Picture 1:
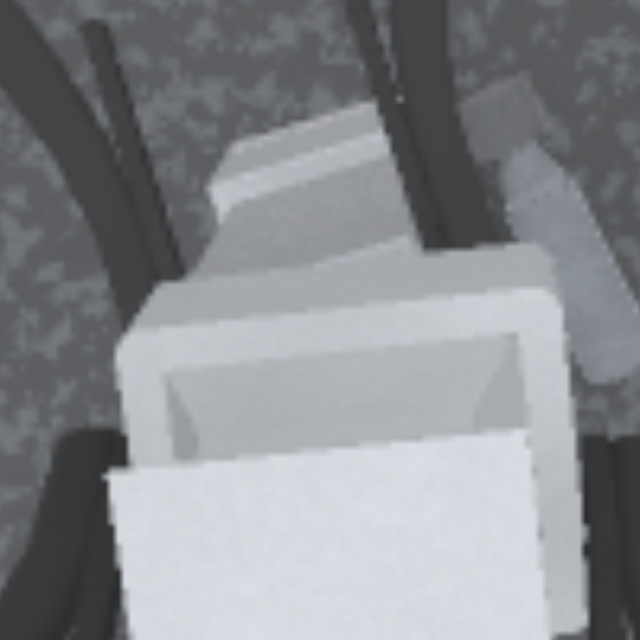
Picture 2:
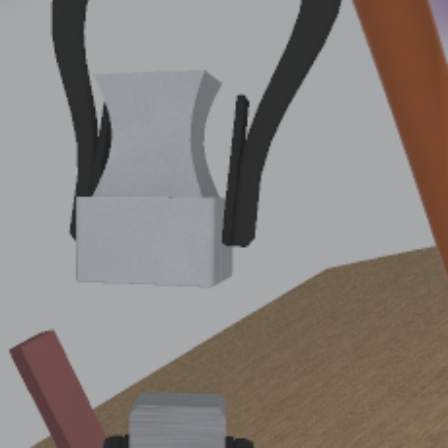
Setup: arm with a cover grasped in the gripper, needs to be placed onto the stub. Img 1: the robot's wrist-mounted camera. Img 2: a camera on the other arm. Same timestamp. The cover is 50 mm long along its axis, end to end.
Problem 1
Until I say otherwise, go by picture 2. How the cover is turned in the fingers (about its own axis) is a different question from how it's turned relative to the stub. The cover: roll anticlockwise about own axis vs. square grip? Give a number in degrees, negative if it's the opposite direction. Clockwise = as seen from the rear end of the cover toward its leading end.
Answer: 7
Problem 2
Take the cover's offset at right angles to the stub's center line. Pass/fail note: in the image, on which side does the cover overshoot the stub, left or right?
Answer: Left
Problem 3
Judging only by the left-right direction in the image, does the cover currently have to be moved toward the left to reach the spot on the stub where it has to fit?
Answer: No
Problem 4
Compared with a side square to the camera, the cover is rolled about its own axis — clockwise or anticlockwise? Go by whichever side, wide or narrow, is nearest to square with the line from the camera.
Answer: Clockwise
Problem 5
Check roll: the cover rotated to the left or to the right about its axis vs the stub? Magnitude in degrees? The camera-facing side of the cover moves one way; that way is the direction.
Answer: 11 degrees left
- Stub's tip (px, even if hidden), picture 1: (318, 359)
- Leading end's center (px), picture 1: (366, 420)
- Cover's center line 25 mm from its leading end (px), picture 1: (353, 500)
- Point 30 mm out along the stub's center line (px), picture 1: (298, 438)
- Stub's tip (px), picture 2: (179, 399)
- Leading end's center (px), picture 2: (157, 278)
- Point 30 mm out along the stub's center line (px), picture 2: (181, 283)
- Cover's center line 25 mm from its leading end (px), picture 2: (158, 178)
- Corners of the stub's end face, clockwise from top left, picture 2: (143, 391), (218, 394), (218, 407), (138, 405)
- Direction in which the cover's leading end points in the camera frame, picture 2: [-0.02, 0.96, 0.29]
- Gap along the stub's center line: 31.2 mm
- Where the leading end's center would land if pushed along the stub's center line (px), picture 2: (156, 398)
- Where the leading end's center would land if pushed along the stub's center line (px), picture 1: (379, 340)
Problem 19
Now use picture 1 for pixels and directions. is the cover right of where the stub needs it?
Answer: yes
